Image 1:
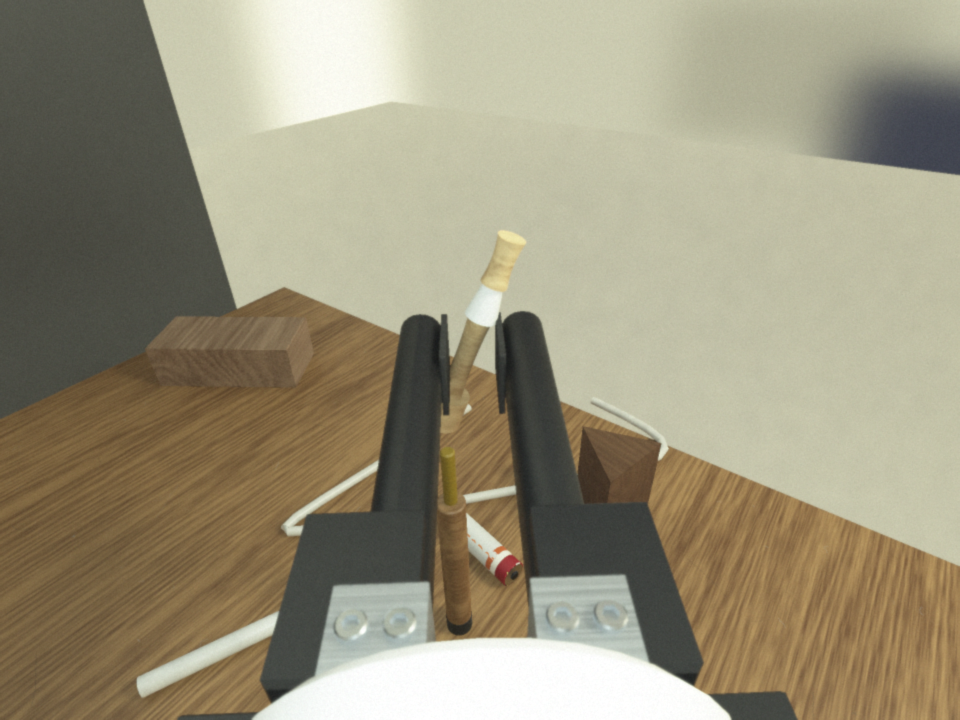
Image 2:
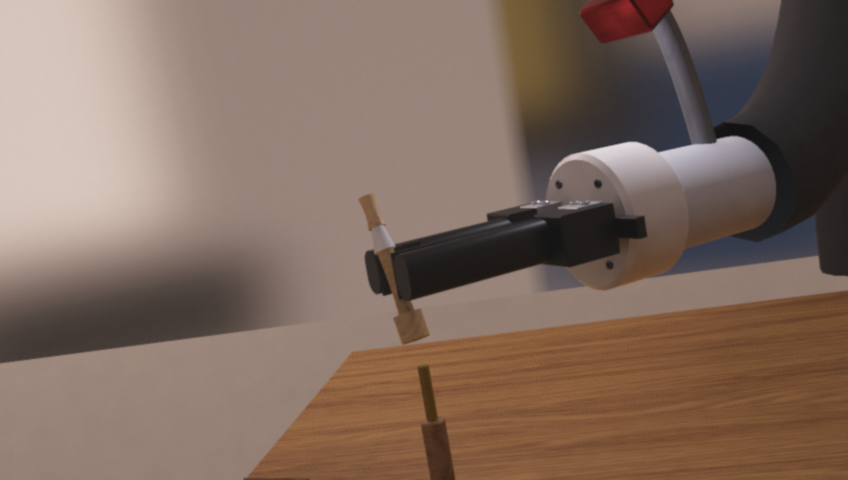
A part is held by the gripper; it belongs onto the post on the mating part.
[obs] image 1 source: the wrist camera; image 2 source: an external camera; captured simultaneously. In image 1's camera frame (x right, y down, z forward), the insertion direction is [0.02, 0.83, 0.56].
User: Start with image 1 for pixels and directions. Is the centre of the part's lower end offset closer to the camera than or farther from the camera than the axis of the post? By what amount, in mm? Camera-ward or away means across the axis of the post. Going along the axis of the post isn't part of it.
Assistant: farther, 2 mm
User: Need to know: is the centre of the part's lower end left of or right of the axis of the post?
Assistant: left
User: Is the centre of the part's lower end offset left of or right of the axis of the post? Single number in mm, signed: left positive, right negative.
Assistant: 2
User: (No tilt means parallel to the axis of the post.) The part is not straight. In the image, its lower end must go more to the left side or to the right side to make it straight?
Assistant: right
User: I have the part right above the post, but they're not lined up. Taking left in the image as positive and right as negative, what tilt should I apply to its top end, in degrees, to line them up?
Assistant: 20.1°
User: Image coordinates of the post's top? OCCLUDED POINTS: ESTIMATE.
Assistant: (447, 450)
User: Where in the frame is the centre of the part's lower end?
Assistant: (439, 420)
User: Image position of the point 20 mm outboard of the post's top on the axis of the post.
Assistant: (444, 410)
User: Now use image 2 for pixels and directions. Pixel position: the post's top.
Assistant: (422, 364)
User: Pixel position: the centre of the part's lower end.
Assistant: (416, 339)
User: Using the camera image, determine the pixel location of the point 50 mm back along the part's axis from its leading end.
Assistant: (382, 242)
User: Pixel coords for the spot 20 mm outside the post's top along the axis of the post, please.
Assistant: (415, 325)
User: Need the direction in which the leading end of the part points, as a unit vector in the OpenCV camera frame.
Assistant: [0.33, 0.93, -0.17]
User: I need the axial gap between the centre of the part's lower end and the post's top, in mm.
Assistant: 13 mm
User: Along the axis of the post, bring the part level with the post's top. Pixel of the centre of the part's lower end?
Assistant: (420, 366)
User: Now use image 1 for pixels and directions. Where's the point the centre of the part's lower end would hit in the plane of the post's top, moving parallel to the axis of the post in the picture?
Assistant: (442, 447)
